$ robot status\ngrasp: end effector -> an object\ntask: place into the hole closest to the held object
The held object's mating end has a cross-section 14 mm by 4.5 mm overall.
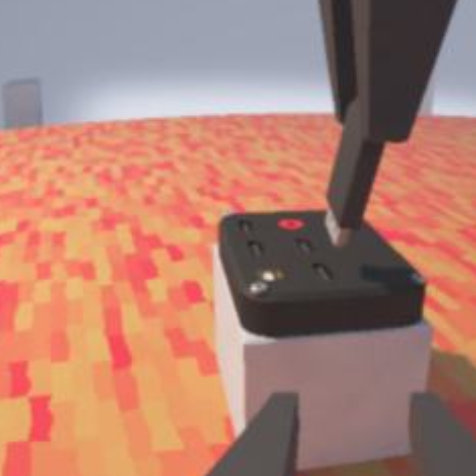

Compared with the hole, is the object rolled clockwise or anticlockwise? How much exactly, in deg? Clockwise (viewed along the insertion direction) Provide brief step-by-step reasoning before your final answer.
Across its lower end, its midline runs from (329, 234) to (342, 234)
Matched to the hole, that would run from (329, 234) to (342, 234)
So it's rolled about 0°
So: 0 deg
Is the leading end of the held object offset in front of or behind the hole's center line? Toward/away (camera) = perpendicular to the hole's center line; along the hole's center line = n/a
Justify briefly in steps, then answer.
Lower end at (336, 234), hole at (323, 271)
Gap along the axis ≈ 12.7 mm
Pushed straight in, it lands at (333, 268)
Its miss has a component of 3.6 px away from the viewer
Scale that way ≈ 1.1 px/mm
Offset = 3.6 / 1.1 = 3.3 mm
So: behind
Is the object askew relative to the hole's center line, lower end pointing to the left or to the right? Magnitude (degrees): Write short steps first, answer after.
Lower end at (336, 234)
30 mm back along its center line: (356, 159)
If it were straight, that would be at (342, 148)
The difference has a component of 15.0 px to the right
At about 3.11 px/mm, that's 15.0 / 3.11 = 4.8 mm
Its rear end leans asin(4.8 / 30) = 9° that way, so its lower end points to the left
So: left, 9 deg
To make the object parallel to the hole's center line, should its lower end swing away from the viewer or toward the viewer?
toward
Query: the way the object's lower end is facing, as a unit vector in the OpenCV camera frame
[-0.22, 0.72, 0.66]
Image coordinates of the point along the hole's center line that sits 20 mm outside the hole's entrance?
(326, 216)
